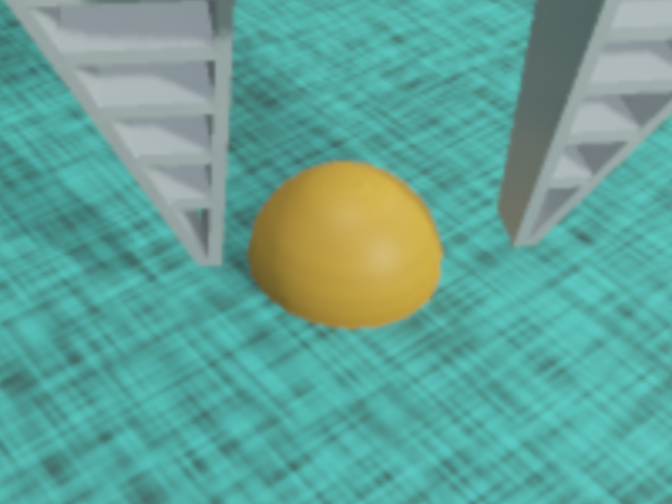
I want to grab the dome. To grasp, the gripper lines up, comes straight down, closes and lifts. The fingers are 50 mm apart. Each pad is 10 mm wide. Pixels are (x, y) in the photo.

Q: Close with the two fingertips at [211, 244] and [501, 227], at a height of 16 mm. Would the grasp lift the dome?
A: No
